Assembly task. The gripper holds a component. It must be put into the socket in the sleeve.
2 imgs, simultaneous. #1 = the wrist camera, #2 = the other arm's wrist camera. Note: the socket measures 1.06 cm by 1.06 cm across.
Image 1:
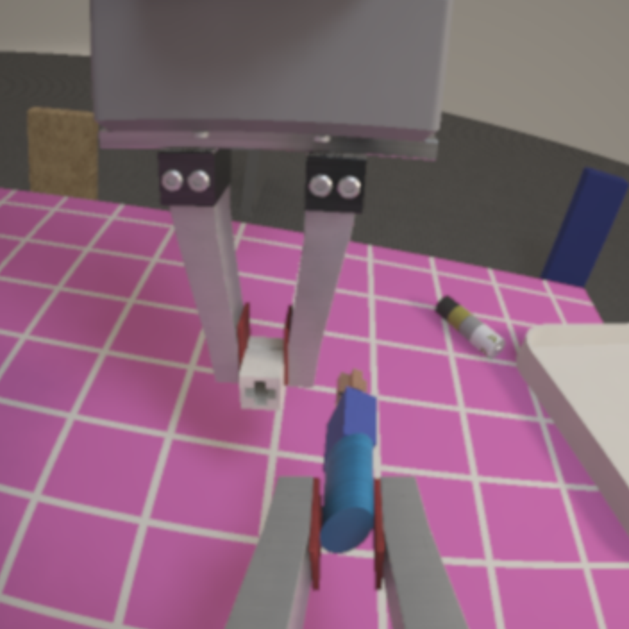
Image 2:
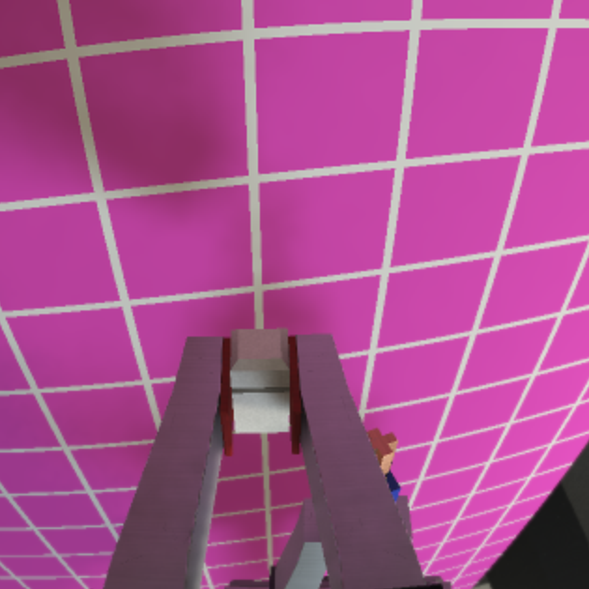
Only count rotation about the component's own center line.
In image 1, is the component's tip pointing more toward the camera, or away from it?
away
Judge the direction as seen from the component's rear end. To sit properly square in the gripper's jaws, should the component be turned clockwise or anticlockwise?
anticlockwise
